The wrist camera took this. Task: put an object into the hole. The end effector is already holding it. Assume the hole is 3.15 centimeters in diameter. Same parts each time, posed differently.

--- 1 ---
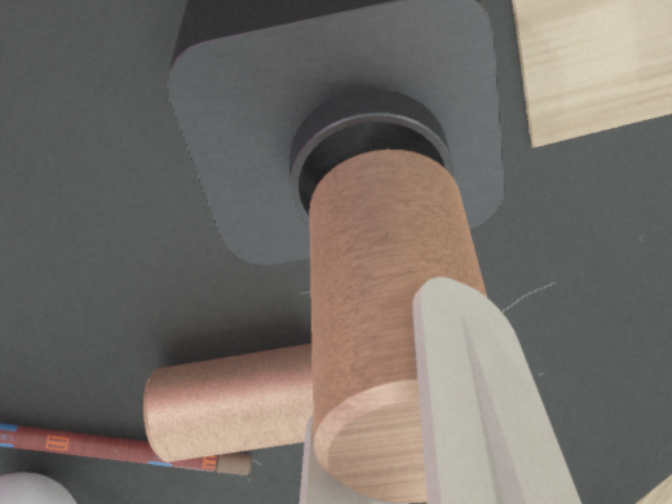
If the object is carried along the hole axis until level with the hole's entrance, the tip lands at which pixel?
[381, 189]
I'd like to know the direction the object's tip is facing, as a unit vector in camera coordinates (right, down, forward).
[0.00, -0.64, 0.77]

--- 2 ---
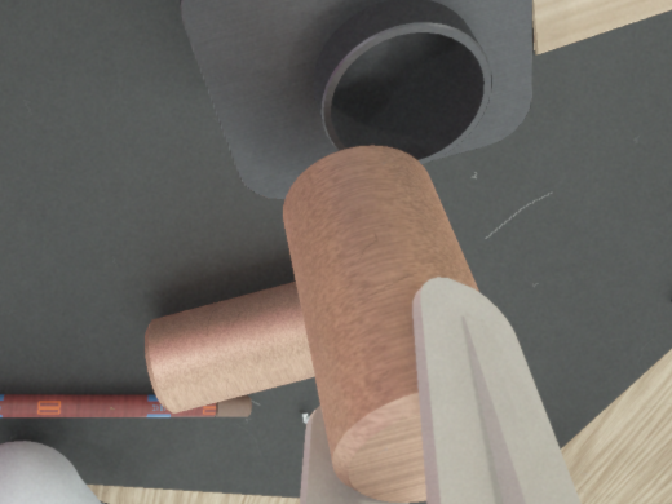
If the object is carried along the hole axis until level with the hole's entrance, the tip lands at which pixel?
[348, 174]
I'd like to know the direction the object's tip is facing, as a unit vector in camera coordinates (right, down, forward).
[-0.15, -0.67, 0.72]

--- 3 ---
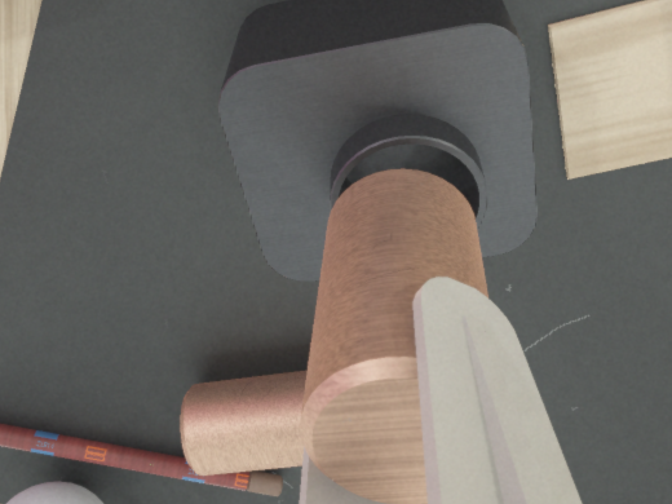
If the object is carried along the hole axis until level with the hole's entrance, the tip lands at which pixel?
[398, 202]
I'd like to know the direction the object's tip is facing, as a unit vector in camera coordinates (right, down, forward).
[0.10, -0.53, 0.84]

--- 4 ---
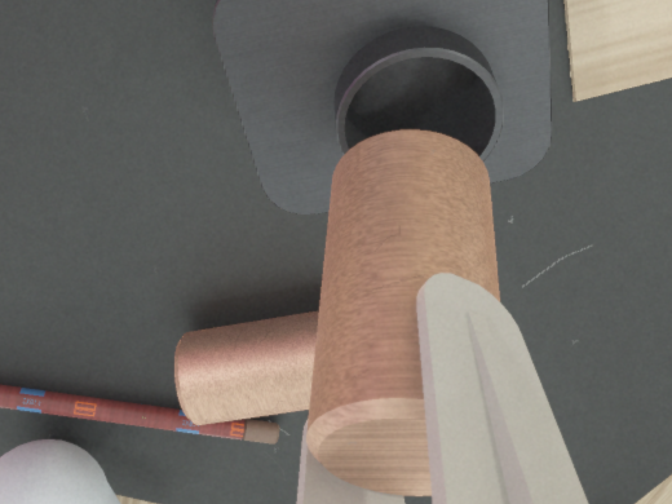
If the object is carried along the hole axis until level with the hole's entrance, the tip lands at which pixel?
[403, 148]
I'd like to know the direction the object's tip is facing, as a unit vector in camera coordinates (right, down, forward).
[0.10, -0.75, 0.66]

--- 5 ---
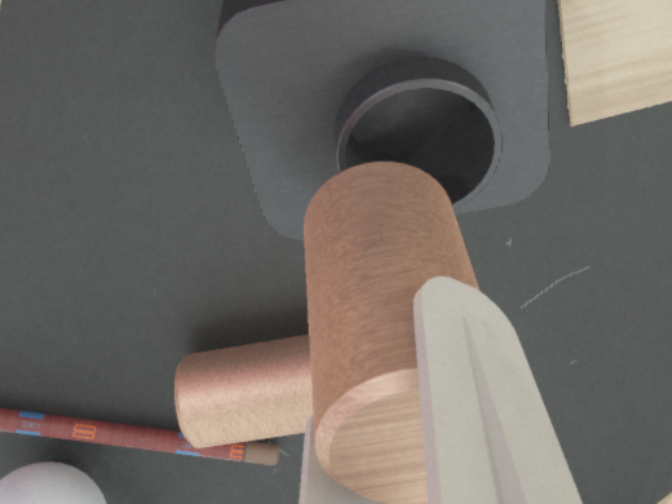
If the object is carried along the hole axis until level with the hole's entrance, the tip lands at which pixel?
[373, 196]
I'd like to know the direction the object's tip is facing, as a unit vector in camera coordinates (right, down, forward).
[-0.03, -0.58, 0.82]

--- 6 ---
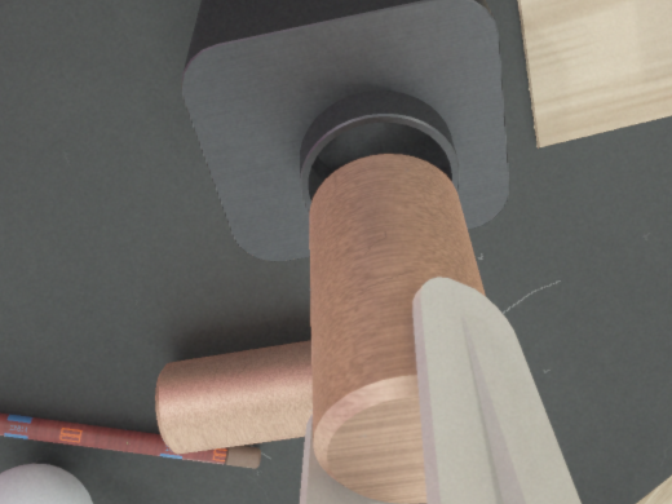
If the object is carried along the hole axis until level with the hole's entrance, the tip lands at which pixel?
[379, 184]
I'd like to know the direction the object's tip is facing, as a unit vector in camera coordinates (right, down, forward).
[0.00, -0.62, 0.79]

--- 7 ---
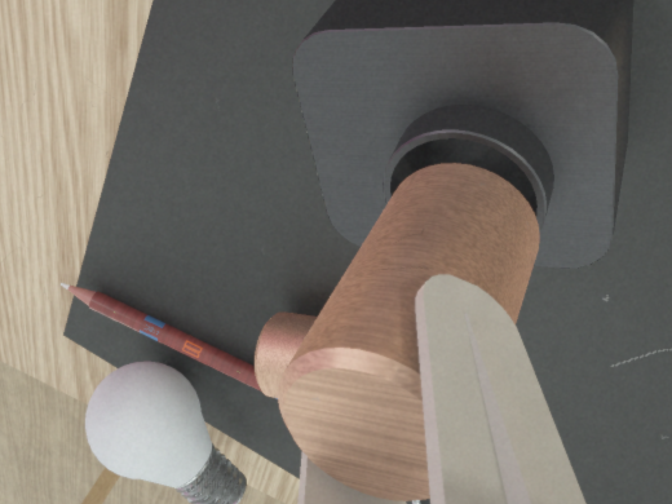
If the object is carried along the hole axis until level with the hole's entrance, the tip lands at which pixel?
[471, 204]
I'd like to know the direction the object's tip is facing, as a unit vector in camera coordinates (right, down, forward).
[0.40, -0.53, 0.75]

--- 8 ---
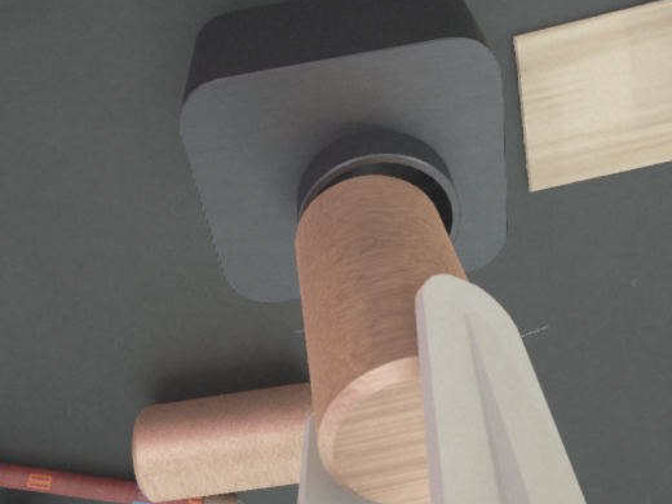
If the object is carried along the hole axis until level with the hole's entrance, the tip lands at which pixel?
[366, 231]
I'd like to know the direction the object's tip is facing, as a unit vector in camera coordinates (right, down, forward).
[-0.07, -0.50, 0.86]
